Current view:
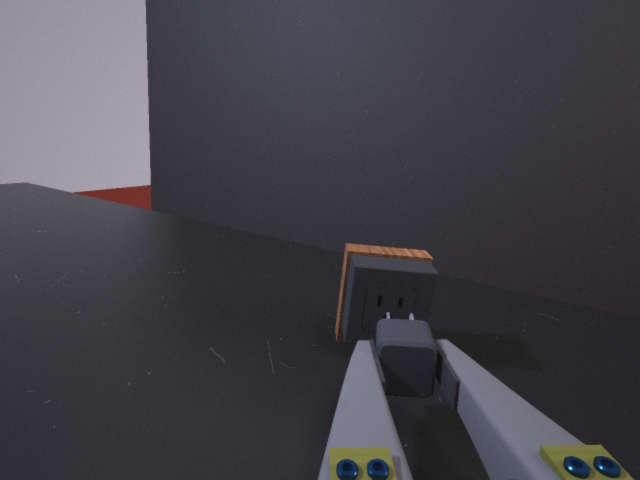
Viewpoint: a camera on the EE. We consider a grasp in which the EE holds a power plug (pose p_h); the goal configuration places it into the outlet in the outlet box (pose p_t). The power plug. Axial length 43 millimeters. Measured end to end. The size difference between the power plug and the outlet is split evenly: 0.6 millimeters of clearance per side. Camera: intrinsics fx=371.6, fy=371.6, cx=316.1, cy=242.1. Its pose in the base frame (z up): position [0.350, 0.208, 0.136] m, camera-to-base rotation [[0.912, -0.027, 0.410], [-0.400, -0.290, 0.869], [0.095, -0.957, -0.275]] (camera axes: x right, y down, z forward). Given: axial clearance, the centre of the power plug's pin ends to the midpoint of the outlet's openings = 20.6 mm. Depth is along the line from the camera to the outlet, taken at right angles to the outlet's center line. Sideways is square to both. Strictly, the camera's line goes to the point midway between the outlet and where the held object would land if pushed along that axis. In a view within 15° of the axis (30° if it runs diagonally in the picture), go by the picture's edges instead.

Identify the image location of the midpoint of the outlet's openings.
x=388, y=309
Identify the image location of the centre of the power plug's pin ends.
x=398, y=326
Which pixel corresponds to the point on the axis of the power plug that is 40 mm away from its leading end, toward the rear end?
x=405, y=367
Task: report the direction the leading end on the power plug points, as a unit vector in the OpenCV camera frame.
[0.14, -0.25, 0.96]
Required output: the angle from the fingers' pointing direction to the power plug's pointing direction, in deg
8.1 degrees
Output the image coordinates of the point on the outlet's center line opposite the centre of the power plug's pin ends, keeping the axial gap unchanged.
x=395, y=326
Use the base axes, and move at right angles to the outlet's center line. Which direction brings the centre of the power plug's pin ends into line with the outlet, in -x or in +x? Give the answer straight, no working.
-x
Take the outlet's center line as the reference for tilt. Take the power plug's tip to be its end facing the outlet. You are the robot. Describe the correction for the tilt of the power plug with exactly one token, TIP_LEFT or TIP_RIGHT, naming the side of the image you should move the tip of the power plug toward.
TIP_LEFT
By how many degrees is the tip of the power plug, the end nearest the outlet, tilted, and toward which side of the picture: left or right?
6.8° to the right
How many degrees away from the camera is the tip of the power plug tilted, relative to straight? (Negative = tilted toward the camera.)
4.4°
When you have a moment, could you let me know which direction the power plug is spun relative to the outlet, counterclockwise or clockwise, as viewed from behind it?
Counterclockwise
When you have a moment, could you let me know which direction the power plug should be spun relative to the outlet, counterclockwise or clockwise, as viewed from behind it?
Clockwise
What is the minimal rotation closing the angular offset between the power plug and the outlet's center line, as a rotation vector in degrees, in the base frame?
[0, 0, 8]
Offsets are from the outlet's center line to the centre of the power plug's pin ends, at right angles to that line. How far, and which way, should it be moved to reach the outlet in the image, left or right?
2 mm left
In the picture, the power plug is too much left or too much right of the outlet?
Too much right
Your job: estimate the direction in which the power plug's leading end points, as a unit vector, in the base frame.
[0.52, 0.85, -0.01]
